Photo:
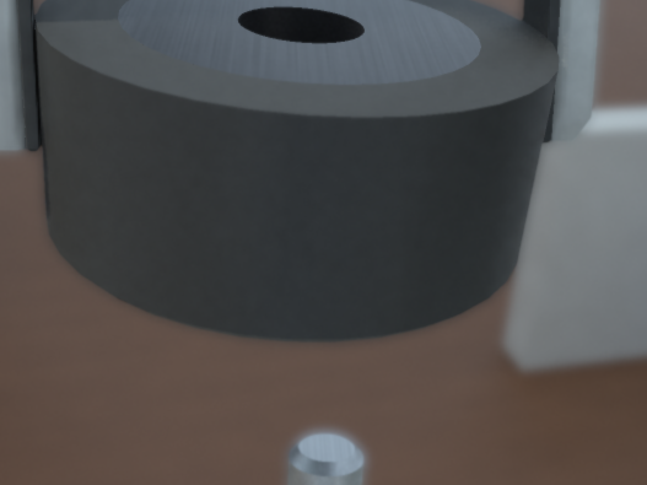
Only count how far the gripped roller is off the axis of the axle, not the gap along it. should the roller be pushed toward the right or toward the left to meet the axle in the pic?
toward the right

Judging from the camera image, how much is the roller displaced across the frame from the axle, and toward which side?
4.5 mm toward the left

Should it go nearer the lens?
No

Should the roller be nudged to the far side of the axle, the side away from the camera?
Yes

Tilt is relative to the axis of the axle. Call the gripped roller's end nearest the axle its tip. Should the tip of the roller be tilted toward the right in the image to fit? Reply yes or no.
yes

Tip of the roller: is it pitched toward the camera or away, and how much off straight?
Away, 8°

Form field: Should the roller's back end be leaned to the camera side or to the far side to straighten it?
The back end should be leaned 8° to the far side.
